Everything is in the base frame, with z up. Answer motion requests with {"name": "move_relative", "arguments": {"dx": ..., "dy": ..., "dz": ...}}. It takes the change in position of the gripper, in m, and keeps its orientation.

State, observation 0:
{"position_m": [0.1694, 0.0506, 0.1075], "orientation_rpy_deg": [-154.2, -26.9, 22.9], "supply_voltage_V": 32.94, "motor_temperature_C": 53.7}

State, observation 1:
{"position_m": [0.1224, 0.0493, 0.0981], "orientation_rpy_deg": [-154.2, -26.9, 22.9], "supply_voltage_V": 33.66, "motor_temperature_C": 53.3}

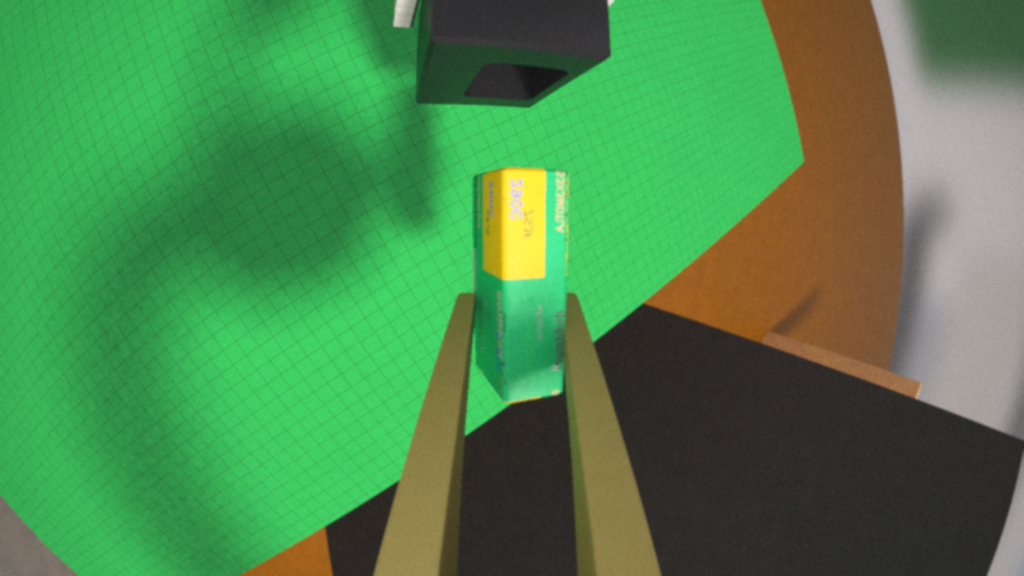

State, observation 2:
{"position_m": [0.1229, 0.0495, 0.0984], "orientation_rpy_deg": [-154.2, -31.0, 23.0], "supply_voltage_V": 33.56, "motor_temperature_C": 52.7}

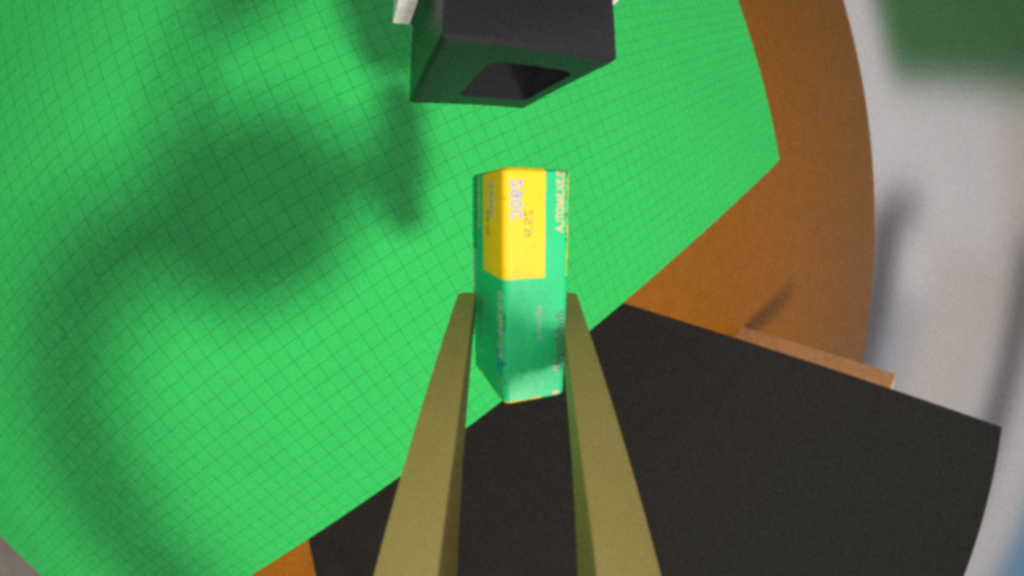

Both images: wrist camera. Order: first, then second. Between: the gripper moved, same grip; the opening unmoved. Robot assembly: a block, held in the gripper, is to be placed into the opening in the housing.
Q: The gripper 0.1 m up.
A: {"name": "move_relative", "arguments": {"dx": 0.0000, "dy": 0.0000, "dz": 0.1000}}
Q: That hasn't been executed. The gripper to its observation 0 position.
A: {"name": "move_relative", "arguments": {"dx": 0.0465, "dy": 0.0011, "dz": 0.0091}}
